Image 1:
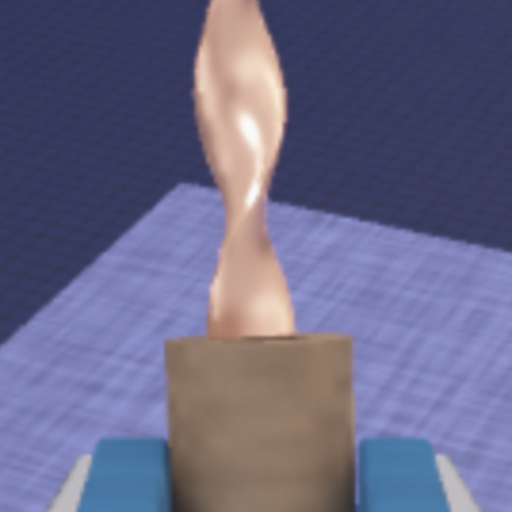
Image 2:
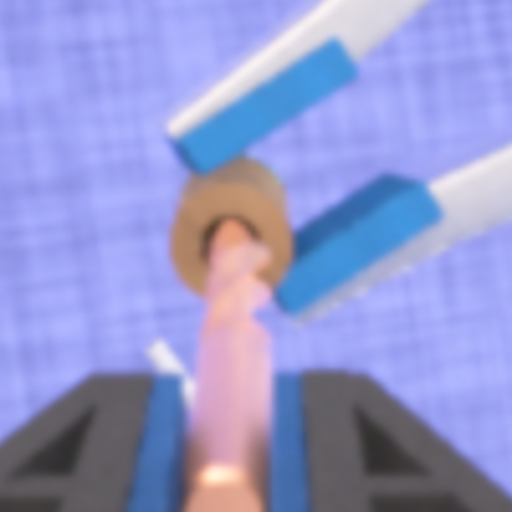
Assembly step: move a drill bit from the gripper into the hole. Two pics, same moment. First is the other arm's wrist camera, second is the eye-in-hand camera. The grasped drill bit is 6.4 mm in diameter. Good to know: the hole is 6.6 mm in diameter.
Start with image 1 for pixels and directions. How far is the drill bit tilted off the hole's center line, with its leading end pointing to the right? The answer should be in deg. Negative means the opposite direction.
1
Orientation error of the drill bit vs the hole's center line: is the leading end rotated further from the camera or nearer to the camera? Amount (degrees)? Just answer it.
1° nearer
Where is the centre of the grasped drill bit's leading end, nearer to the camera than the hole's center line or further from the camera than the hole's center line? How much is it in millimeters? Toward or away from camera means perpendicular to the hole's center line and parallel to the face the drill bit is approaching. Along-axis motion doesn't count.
1 mm nearer
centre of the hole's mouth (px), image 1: (258, 338)
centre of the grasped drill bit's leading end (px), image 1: (251, 335)
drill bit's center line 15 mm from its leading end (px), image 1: (240, 120)
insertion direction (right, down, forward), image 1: [0.02, 0.98, 0.21]
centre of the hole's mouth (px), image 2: (230, 246)
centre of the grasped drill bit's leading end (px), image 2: (241, 245)
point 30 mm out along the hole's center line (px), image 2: (224, 308)
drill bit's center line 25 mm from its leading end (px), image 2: (237, 303)
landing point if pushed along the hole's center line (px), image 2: (241, 244)
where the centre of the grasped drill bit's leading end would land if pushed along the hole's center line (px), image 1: (251, 339)
